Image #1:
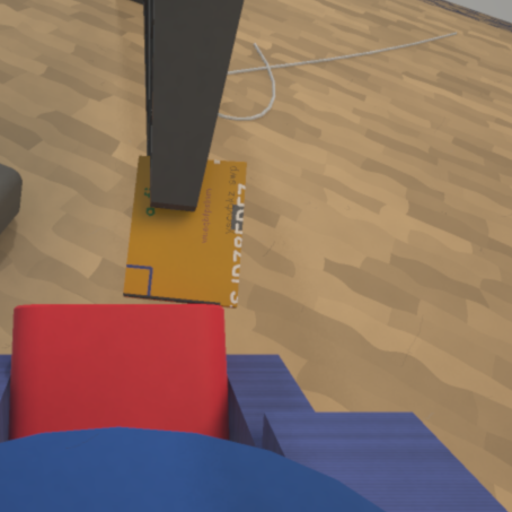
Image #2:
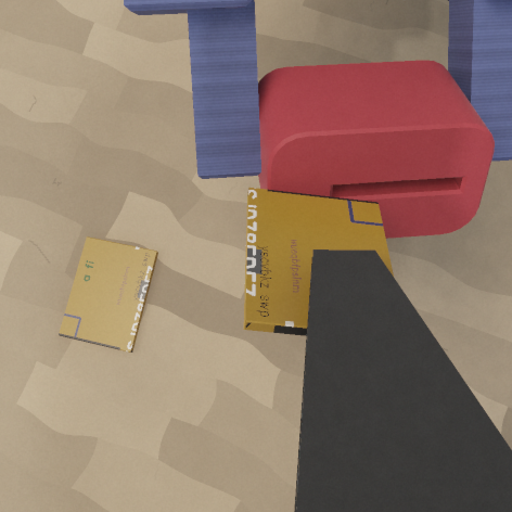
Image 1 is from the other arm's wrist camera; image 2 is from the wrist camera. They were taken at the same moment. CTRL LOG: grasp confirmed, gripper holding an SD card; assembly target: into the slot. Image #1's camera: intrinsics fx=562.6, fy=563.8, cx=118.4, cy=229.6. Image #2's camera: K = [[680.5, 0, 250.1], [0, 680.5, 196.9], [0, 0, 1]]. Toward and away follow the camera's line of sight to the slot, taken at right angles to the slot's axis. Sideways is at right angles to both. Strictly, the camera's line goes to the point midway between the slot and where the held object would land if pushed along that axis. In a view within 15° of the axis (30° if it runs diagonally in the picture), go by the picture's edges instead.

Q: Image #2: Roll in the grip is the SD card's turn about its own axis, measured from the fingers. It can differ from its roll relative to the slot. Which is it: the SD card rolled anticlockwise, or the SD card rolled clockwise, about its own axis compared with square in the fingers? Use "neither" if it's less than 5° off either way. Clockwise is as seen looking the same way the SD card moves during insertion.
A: Clockwise
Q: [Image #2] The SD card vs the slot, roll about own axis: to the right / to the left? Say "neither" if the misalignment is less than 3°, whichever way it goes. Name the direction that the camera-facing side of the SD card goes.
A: Right
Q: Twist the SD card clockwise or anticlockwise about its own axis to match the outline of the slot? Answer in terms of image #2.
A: Anticlockwise
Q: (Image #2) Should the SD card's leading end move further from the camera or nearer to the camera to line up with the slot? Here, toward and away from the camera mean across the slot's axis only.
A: Further
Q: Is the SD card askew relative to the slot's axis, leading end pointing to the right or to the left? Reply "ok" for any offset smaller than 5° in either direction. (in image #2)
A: Right
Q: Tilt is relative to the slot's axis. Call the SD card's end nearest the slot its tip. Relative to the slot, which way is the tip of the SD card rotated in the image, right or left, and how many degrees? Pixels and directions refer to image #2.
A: Right, 6 degrees
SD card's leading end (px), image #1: [179, 302]
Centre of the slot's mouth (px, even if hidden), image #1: [101, 309]
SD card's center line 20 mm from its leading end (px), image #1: [187, 211]
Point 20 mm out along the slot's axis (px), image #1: [101, 218]
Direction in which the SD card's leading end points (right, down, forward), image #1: [-0.11, 0.97, -0.22]
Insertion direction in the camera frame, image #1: [0.00, 0.98, -0.22]
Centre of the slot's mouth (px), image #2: [398, 189]
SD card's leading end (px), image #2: [312, 198]
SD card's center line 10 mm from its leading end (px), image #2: [316, 234]
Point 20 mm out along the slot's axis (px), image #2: [430, 263]
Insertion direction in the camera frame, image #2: [-0.10, -0.62, 0.78]
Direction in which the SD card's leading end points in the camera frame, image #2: [0.01, -0.62, 0.78]
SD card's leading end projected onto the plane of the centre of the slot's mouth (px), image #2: [311, 193]
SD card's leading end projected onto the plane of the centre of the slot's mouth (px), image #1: [179, 309]
